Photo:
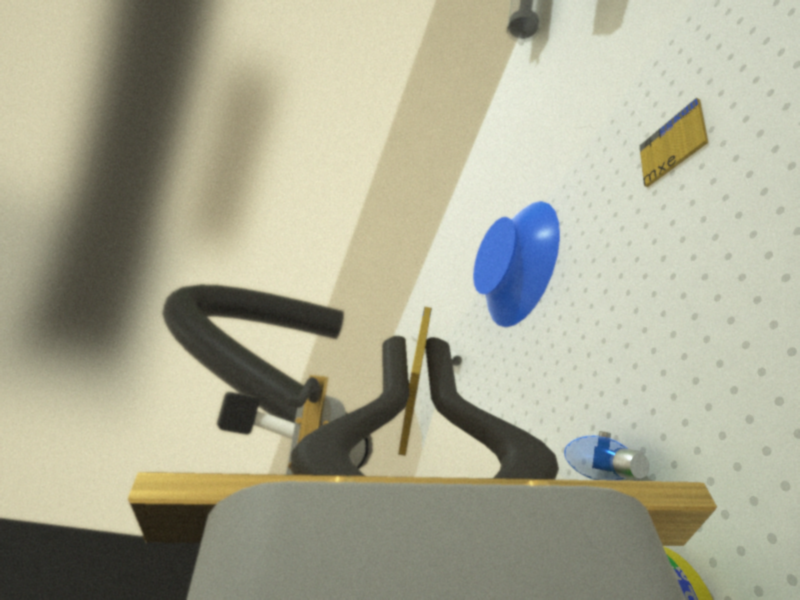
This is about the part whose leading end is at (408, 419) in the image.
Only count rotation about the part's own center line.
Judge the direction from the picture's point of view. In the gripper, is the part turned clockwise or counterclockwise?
clockwise
